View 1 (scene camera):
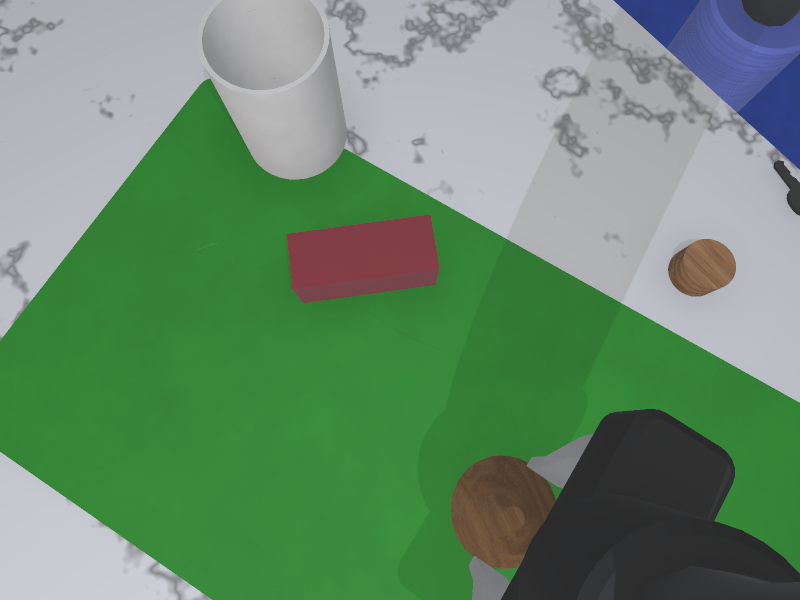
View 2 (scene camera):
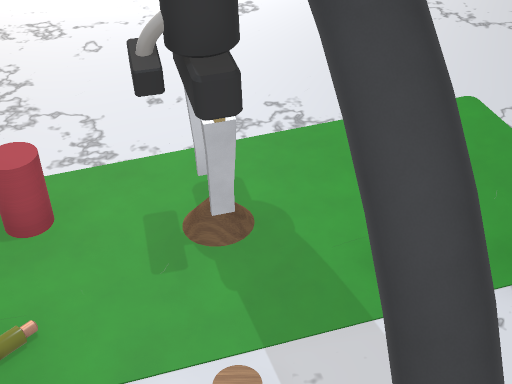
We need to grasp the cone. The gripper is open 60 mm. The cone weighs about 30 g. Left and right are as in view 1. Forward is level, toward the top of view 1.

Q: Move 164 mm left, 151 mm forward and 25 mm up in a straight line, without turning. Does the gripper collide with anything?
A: No.
